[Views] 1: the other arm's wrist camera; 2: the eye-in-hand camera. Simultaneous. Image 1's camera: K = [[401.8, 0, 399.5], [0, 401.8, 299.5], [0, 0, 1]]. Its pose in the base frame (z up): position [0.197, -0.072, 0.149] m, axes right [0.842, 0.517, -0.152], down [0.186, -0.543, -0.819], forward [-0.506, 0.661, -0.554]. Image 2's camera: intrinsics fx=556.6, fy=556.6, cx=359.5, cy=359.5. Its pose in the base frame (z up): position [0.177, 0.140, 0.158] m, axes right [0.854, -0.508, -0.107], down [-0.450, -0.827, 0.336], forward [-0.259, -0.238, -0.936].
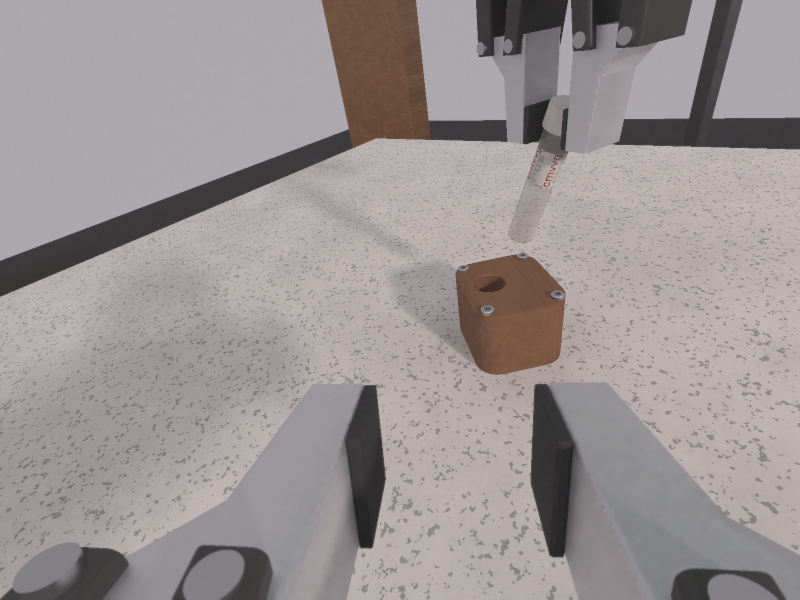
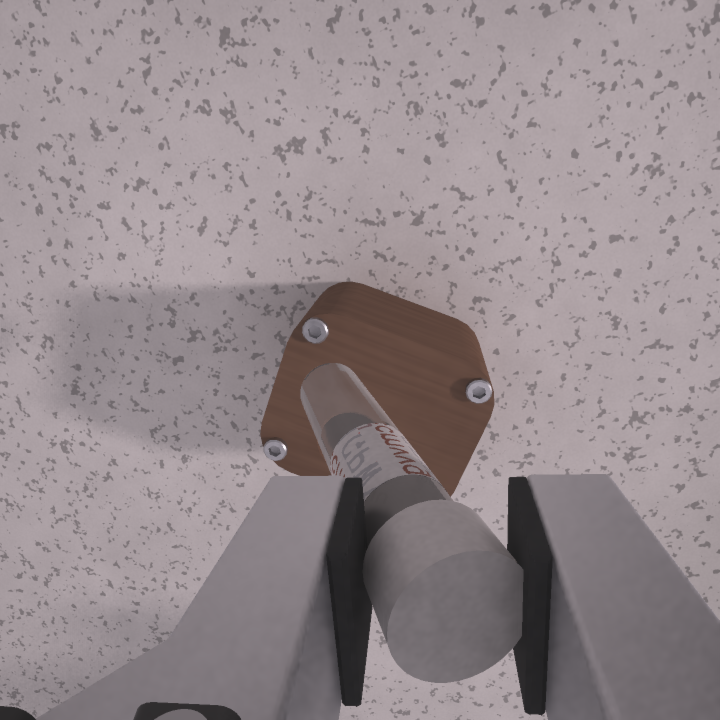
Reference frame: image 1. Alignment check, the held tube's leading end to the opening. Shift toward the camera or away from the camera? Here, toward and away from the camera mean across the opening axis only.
Toward
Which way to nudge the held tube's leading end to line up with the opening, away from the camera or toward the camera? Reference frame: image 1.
Toward
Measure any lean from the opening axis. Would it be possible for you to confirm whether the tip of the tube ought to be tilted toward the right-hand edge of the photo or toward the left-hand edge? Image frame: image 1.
It ought to be tilted toward the right-hand edge.
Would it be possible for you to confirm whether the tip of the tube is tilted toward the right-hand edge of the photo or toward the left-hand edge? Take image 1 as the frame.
It is tilted toward the left-hand edge.
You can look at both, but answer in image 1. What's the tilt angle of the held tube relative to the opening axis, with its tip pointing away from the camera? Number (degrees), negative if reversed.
14
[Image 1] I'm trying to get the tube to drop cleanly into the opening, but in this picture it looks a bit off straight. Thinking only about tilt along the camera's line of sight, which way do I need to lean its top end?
Away from the camera
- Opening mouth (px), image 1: (489,282)
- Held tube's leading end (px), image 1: (519,235)
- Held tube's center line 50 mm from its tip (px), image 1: (555,142)
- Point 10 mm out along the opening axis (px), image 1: (488,265)
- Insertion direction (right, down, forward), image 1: [0.15, 0.82, 0.55]
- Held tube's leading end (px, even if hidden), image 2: (329,390)
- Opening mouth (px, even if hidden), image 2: (350,442)
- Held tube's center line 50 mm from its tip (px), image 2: (409,527)
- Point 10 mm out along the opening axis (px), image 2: (345,463)
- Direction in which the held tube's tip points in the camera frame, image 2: [-0.24, -0.28, 0.93]
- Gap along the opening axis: 18 mm
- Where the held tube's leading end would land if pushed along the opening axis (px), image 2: (341,360)
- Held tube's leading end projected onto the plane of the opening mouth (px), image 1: (519,266)
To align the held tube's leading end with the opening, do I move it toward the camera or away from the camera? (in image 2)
Away
